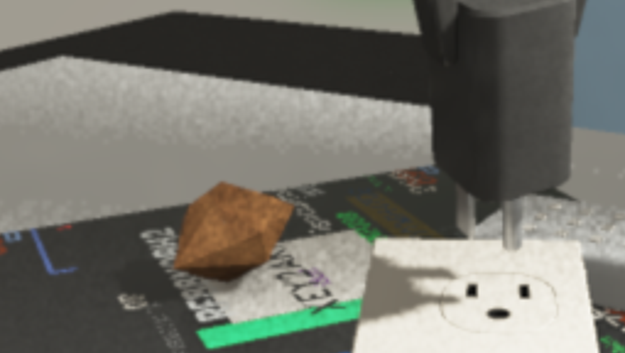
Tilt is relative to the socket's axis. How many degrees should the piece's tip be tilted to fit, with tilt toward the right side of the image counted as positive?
-2°
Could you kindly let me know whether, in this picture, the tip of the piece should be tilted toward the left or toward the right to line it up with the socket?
The tip should be tilted toward the left.
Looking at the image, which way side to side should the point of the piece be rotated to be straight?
Left
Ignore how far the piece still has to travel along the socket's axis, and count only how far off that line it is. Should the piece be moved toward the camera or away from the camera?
toward the camera
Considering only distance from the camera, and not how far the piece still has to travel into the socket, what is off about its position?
It is too far from the camera
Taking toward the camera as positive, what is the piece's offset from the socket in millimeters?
-5 mm
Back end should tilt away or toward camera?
away
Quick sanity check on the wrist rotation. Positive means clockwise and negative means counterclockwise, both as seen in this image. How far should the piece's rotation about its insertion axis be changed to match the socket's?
28°
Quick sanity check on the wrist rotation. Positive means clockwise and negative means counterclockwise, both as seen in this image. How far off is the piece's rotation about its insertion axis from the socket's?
-28°
